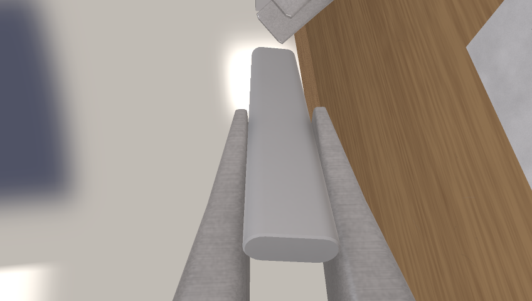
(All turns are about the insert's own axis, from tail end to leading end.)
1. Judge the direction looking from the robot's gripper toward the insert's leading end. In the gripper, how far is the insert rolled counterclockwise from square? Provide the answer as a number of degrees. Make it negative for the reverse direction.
-6.9

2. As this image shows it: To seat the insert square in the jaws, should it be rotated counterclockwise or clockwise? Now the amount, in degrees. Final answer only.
Counterclockwise, 6.9°

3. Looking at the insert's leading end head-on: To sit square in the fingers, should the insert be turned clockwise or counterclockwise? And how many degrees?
Clockwise, 6.9°

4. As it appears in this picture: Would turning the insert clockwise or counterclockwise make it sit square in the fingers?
Counterclockwise
